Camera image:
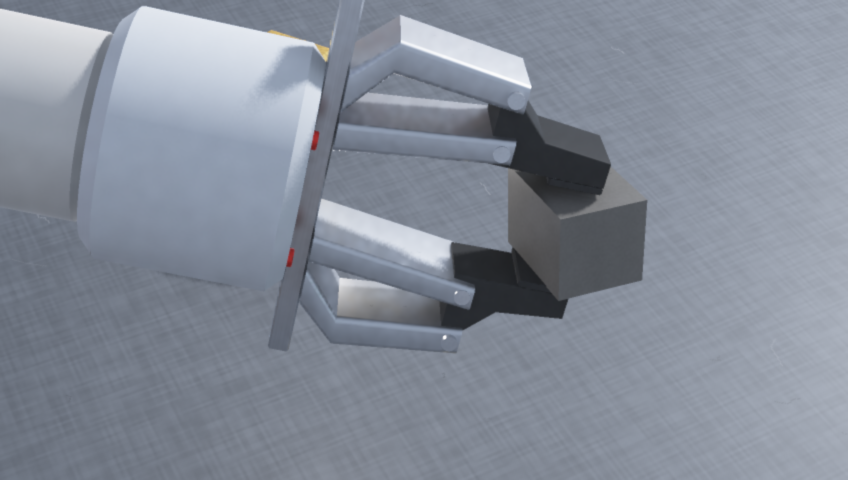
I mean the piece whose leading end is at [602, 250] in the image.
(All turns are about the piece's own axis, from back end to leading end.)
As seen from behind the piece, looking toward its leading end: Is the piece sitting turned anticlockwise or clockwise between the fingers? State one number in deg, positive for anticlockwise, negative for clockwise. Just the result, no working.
-16
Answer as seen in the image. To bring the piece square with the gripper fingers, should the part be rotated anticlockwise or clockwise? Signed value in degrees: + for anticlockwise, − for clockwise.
-16
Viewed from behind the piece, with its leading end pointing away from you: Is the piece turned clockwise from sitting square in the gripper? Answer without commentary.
Yes
